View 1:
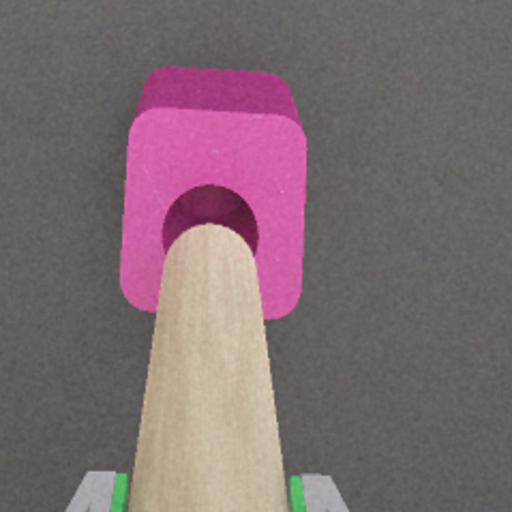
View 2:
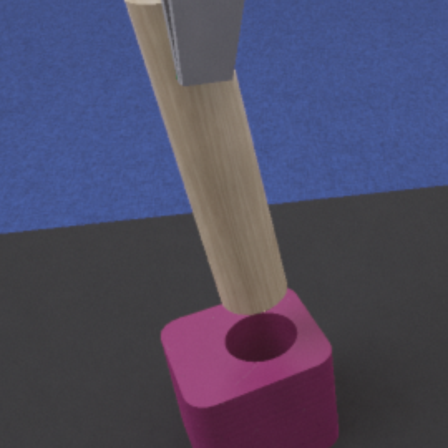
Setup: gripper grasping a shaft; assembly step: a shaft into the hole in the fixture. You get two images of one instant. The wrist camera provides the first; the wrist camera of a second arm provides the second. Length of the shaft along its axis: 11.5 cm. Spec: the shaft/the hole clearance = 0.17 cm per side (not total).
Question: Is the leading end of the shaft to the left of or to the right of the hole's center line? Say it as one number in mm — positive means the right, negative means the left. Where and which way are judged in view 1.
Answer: -0.1
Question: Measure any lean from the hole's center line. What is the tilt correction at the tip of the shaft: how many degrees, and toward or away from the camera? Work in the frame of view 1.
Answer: 5° toward the camera
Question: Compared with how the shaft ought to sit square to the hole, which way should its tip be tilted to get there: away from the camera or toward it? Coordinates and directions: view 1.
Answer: Toward it
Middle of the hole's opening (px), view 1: [210, 235]
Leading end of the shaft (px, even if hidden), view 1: [209, 272]
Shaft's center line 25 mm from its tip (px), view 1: [209, 317]
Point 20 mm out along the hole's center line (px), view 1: [210, 271]
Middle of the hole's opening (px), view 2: [261, 336]
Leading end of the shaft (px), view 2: [255, 295]
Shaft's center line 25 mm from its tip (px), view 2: [240, 242]
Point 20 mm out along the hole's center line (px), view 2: [254, 295]
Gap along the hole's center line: 20.0 mm
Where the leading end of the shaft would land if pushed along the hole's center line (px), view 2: [262, 336]
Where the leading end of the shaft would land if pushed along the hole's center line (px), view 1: [210, 236]
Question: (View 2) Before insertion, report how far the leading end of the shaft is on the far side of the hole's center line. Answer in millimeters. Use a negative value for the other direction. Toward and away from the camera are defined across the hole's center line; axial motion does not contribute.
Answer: 0.0
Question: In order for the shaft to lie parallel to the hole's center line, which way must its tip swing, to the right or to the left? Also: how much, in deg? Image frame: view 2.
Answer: 5 degrees left
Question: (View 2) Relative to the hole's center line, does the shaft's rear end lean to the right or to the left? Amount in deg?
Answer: 5 degrees left
